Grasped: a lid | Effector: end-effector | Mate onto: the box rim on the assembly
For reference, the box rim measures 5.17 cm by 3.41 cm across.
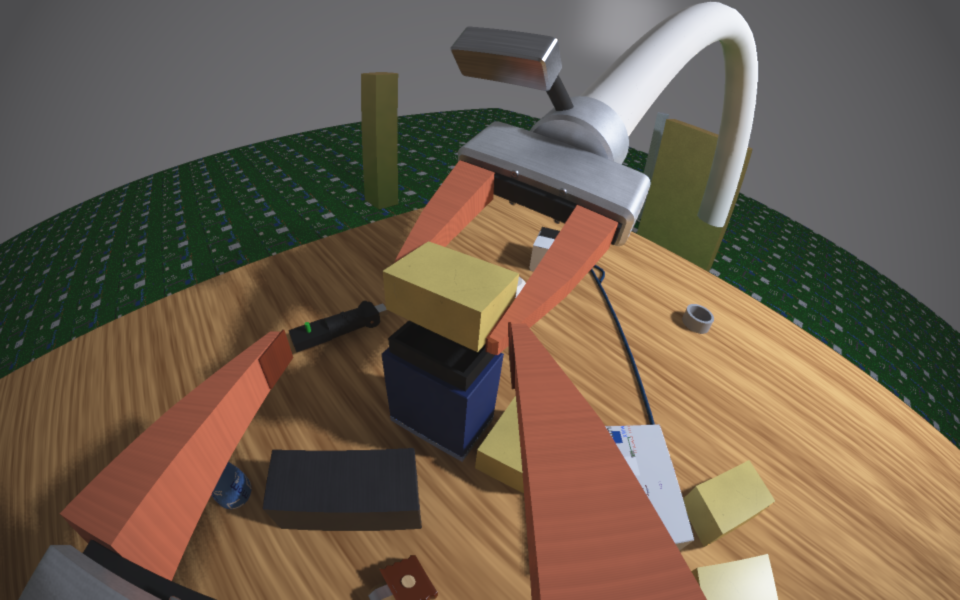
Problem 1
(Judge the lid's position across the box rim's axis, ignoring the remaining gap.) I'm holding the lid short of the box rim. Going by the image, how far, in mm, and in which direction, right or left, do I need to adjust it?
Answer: 3.4 mm, left
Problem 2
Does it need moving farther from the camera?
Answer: Yes.
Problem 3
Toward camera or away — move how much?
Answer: 2.4 mm away from the camera.
